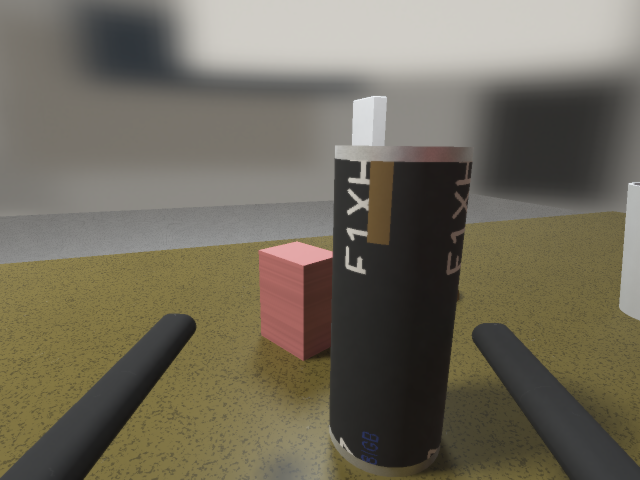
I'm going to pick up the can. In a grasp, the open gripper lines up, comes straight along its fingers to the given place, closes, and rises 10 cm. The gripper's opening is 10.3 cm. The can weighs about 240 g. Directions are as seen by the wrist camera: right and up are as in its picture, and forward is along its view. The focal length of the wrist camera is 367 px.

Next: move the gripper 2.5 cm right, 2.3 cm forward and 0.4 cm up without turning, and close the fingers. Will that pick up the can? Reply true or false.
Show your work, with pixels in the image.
Open fingertips: (269, 304) and (505, 310)
Their height above the table: 6.5 cm
Way in: clear.
The fingers overlap it by 2.5 cm from their tips.
Width at the pads: 5.1 cm
Once gripped, the pads press on it about 5° from head-on.
Weight: about 240 g
Center of mass: (391, 302)
The pads can hold that.
Answer: true
